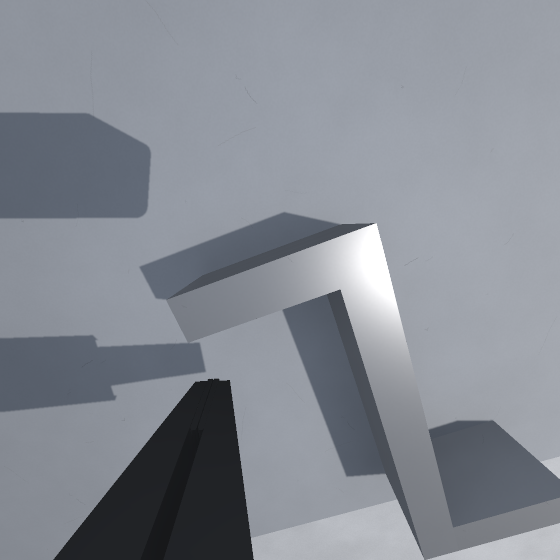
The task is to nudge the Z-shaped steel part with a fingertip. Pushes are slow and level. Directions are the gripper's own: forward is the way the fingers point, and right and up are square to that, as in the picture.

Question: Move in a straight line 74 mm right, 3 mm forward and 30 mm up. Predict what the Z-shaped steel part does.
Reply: It slides, and turns clockwise by about 20° (seen from above).

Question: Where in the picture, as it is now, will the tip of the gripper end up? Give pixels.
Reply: [417, 314]

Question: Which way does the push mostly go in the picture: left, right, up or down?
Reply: right
